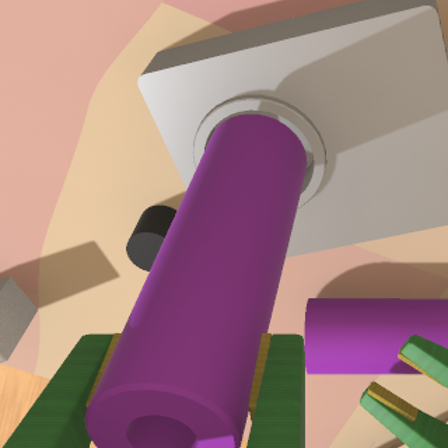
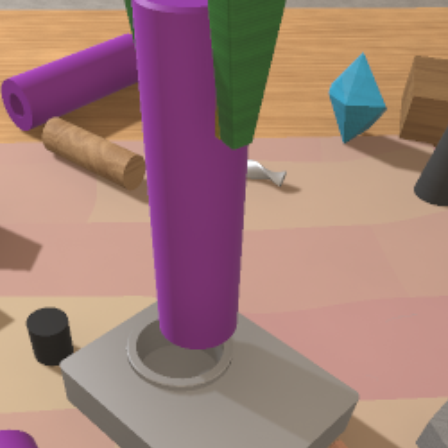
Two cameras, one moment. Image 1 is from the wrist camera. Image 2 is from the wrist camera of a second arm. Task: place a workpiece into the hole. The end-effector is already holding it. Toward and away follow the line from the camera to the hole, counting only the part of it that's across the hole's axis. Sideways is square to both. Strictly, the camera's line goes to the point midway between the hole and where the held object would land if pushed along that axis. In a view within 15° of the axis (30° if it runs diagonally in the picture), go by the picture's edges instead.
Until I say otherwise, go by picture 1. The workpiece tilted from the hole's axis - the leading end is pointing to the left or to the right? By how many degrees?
Right, 1°

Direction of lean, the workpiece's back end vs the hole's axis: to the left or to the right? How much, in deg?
Left, 1°

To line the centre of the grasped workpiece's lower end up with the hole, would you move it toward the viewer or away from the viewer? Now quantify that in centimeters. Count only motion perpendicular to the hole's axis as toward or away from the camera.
Away, 0.6 cm

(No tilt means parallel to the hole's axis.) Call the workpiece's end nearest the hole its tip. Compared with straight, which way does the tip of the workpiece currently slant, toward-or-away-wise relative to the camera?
Toward the camera
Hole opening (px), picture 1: (259, 161)
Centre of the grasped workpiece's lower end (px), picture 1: (257, 158)
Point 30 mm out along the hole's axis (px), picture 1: (242, 216)
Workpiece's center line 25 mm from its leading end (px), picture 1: (239, 210)
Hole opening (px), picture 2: (179, 345)
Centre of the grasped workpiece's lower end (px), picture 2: (198, 321)
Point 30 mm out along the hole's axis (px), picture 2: (182, 278)
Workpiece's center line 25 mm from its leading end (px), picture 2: (197, 261)
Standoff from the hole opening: 1.0 cm
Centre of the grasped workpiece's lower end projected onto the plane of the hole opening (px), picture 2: (196, 342)
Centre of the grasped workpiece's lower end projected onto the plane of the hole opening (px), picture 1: (262, 141)

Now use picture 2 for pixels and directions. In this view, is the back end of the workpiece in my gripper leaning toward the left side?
Yes

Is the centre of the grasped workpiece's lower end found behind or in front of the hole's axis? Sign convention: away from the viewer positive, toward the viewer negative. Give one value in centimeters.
0.2

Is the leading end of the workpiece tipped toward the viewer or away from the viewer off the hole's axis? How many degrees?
0°
